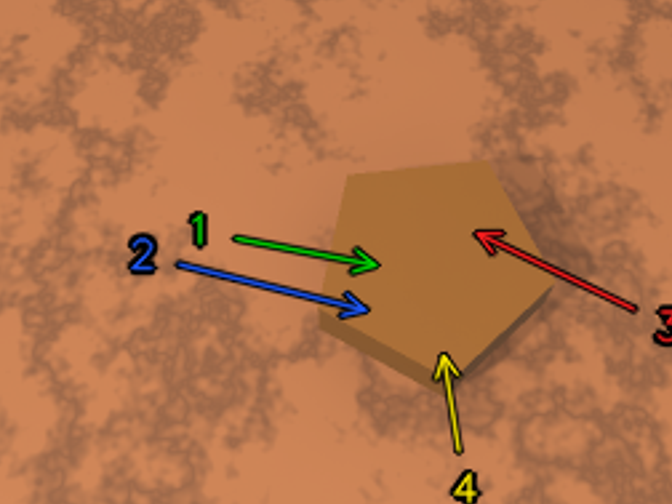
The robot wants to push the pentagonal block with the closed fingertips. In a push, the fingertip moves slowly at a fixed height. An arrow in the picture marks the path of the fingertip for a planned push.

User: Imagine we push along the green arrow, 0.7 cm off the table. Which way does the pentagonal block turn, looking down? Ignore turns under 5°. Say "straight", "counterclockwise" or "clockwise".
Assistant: straight
